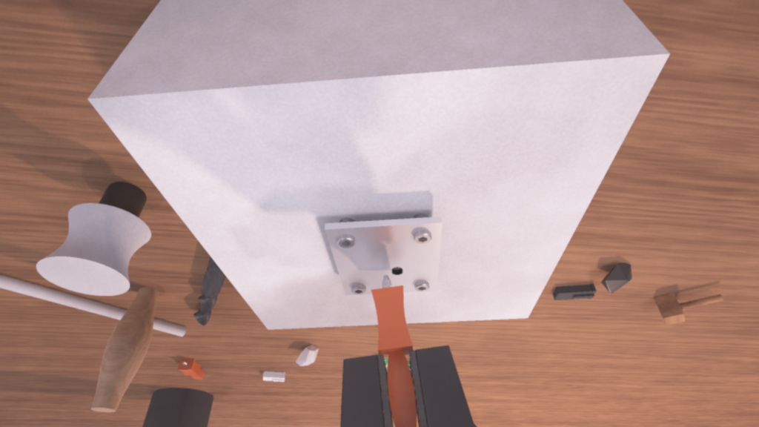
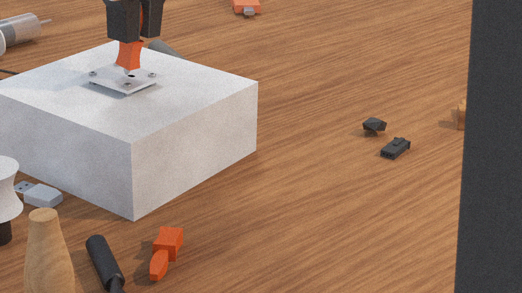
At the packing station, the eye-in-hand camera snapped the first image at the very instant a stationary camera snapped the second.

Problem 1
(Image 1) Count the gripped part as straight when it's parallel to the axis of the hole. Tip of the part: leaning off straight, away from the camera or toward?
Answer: Toward
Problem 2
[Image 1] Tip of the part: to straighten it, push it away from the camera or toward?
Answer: Away
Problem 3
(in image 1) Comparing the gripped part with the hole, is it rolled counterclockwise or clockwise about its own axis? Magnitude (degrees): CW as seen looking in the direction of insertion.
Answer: Can't tell exactly from this view: probably between 8° clockwise and 25° counterclockwise. I'd look again from closer, or from another side.
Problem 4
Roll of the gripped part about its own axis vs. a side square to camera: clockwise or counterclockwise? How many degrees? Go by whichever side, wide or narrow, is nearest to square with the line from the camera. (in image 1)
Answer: Can't tell exactly from this view: probably between 7° clockwise and 26° counterclockwise. A closer look or another angle would help.
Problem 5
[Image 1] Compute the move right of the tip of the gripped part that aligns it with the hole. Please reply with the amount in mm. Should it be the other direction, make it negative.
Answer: 3.9
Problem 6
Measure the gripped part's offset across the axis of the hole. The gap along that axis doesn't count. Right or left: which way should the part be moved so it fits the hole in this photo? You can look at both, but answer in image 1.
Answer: right
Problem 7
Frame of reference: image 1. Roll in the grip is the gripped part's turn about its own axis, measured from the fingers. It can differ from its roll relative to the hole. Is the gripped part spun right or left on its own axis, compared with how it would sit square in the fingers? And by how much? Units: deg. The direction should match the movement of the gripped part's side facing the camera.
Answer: Hard to tell from this view: probably between 16° left and 18° right. A closer look or another angle would help.
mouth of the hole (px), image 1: (397, 271)
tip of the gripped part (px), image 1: (385, 276)
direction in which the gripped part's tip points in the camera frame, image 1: [-0.12, -0.86, 0.50]
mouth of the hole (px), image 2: (131, 75)
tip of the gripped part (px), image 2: (126, 74)
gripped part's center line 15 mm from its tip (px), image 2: (129, 52)
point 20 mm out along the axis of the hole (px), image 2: (130, 46)
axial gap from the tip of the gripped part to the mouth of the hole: 2.0 mm
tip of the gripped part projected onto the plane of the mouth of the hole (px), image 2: (126, 77)
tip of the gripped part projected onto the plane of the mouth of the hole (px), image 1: (385, 270)
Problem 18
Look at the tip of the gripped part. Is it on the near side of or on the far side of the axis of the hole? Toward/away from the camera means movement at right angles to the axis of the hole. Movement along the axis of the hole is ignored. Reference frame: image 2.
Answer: near side
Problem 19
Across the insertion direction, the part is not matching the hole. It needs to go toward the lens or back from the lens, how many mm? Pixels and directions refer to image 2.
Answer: Back from the lens, 2.3 mm.
